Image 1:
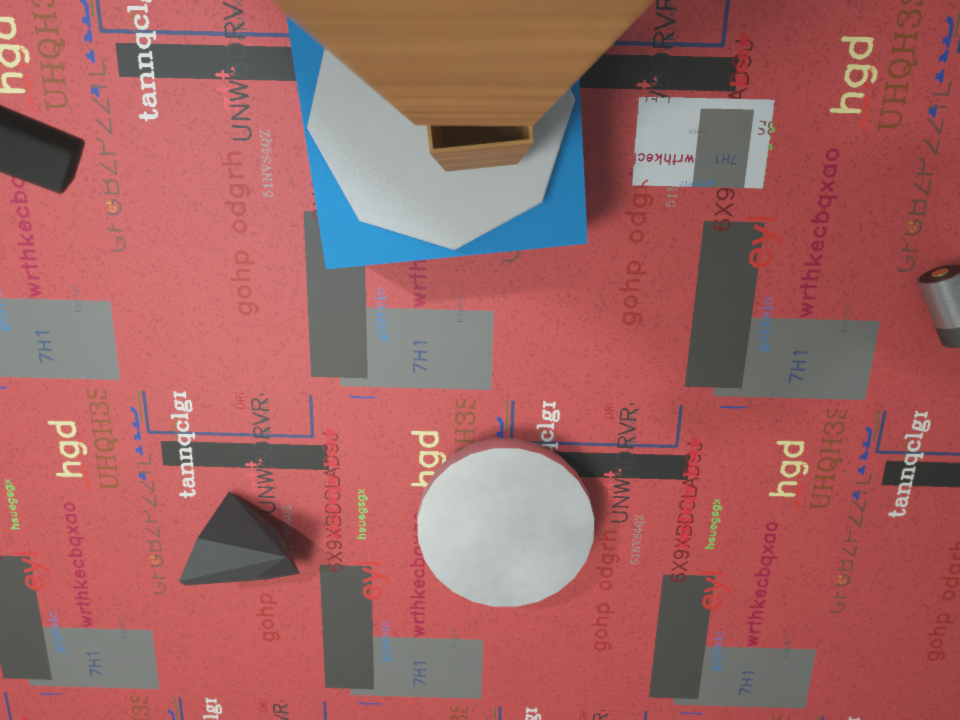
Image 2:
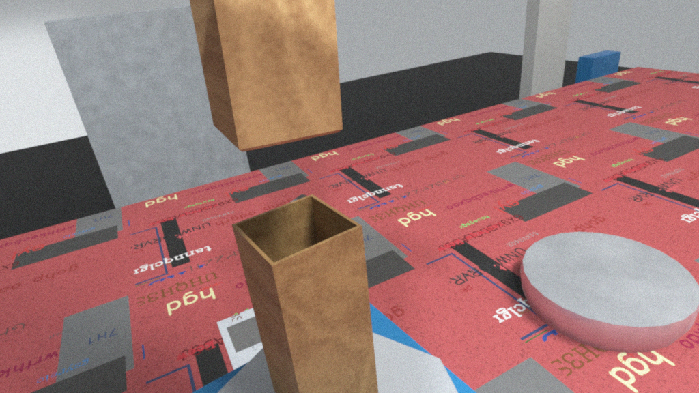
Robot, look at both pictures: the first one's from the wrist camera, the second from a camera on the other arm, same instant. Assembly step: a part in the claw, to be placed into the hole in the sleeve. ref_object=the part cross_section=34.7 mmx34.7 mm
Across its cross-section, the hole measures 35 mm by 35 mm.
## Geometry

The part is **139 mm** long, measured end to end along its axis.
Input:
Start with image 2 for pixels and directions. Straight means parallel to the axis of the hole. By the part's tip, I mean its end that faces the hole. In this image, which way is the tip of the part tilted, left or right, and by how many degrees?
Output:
Left, 3 degrees

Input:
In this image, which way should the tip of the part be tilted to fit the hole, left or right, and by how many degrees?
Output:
Right, 3 degrees

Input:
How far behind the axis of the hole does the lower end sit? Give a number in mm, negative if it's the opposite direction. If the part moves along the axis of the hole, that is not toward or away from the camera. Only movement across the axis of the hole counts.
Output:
-0.5

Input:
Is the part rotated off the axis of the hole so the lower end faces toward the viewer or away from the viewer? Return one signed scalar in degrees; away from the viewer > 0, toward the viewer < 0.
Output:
-1

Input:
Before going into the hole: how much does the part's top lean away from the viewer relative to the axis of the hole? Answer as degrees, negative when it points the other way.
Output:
1

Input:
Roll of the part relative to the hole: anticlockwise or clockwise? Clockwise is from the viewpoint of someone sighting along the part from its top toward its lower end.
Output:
Clockwise
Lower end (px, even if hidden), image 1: (474, 61)
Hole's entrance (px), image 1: (476, 92)
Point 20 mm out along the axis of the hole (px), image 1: (475, 79)
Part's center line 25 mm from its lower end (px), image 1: (473, 41)
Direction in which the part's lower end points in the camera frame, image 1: [0.01, -0.29, 0.96]
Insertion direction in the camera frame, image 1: [0.01, -0.24, 0.97]
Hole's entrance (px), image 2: (294, 225)
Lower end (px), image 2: (275, 130)
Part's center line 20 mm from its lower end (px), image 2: (267, 71)
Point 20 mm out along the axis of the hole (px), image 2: (286, 178)
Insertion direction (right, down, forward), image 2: [0.10, 0.89, 0.45]
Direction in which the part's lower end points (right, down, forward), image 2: [0.05, 0.91, 0.42]
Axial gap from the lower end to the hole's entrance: 38.8 mm
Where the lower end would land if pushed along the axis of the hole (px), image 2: (292, 226)
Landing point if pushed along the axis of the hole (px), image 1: (475, 89)

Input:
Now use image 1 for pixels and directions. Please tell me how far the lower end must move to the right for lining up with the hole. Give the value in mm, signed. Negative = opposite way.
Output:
0.2
